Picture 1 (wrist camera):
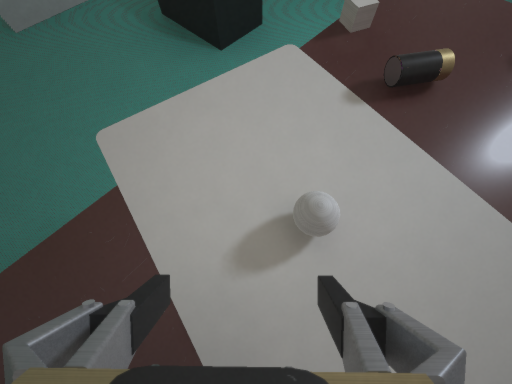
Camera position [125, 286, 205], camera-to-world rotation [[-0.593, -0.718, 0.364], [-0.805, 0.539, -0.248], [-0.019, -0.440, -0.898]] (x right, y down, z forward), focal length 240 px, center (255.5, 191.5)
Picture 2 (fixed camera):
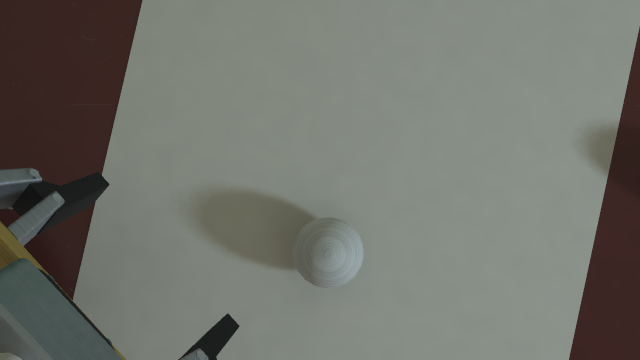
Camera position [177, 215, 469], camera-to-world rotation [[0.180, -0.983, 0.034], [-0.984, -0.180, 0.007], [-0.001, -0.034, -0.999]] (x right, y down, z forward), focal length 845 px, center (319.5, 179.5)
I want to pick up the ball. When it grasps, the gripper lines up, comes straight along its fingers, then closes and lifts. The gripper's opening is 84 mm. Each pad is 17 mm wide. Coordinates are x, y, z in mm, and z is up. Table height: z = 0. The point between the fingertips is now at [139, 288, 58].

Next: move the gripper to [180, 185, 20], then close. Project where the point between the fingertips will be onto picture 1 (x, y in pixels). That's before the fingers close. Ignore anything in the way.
[314, 177]

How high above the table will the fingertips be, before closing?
20 mm

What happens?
The fingers miss it, and close on air.

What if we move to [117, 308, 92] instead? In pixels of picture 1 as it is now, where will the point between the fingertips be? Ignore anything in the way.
[226, 365]

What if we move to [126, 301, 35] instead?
[239, 323]

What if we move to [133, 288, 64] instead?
[248, 297]
